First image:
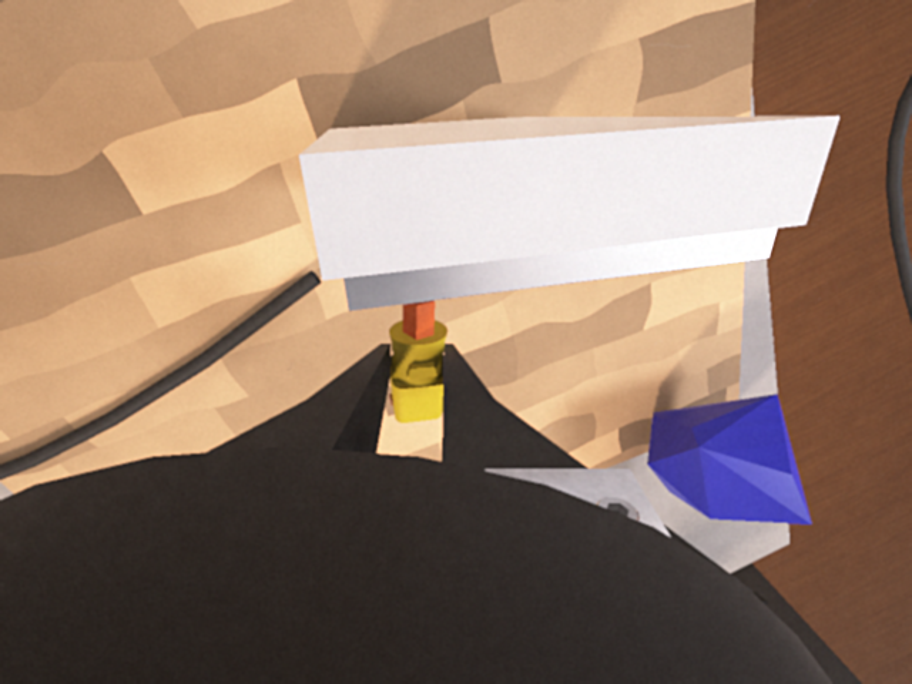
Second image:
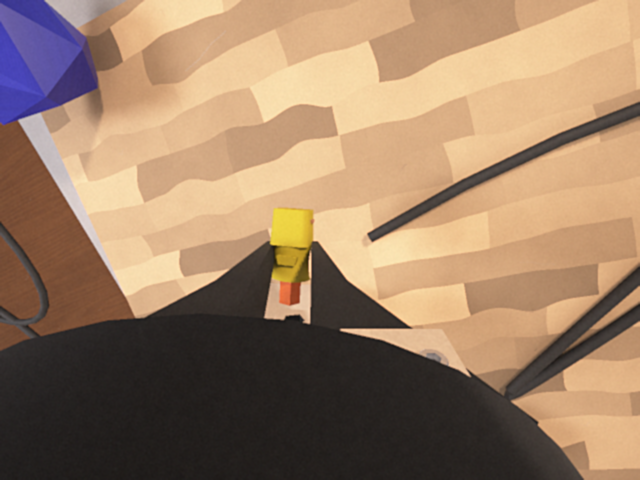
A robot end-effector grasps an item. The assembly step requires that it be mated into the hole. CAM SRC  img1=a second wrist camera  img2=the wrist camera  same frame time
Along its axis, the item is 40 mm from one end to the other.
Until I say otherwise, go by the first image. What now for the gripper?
Swing the item's tail end 6 deg right and 9 deg to the near side, pivoting on its tip. Move the item 1.3 mm left and 1.3 mm to the near side. Then slide it straight in.
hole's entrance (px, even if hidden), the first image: [412, 271]
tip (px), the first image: [419, 297]
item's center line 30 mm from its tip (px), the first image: [417, 382]
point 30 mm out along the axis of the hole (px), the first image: [421, 371]
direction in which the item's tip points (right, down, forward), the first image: [0.06, -0.82, -0.57]
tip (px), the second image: [289, 302]
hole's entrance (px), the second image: [293, 319]
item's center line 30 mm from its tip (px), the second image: [292, 232]
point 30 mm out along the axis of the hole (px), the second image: [288, 254]
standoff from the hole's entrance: 7.8 mm
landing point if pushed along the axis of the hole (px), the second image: [290, 318]
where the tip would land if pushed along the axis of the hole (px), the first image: [417, 269]
